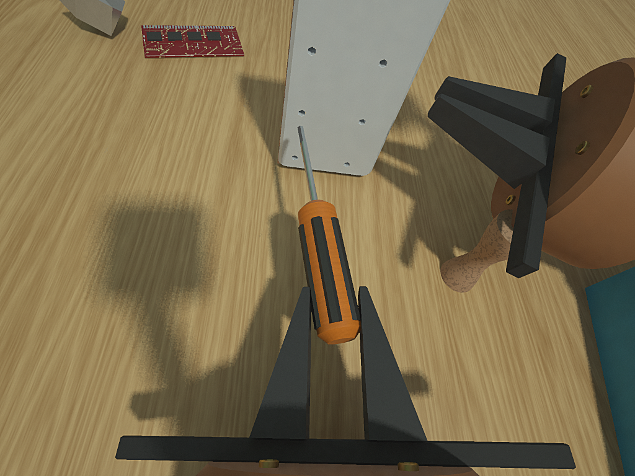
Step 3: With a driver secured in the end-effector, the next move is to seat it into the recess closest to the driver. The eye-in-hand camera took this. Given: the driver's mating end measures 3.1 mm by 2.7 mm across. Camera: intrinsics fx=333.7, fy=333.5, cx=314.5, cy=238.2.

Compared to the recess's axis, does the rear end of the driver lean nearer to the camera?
no
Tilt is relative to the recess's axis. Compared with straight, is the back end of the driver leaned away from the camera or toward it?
Away from the camera
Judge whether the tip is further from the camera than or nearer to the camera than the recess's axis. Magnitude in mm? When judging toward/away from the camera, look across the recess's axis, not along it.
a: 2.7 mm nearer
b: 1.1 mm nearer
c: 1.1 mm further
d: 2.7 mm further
b
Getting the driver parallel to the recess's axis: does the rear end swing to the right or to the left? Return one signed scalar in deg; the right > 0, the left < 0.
-10.4
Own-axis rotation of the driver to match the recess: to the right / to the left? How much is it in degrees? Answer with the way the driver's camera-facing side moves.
Unclear from this view: probably between 6.0° right and 51.0° right. A closer look or another angle would help.
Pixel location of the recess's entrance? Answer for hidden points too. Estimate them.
[301, 113]
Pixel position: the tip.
[300, 127]
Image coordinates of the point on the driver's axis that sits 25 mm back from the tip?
[308, 169]
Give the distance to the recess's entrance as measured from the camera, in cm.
17.7 cm
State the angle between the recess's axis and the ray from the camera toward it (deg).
39.1
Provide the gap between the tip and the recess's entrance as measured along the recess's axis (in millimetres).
11.7
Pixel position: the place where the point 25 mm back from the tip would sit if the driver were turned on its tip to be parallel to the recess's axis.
[298, 167]
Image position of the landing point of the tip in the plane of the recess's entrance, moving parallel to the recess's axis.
[301, 111]
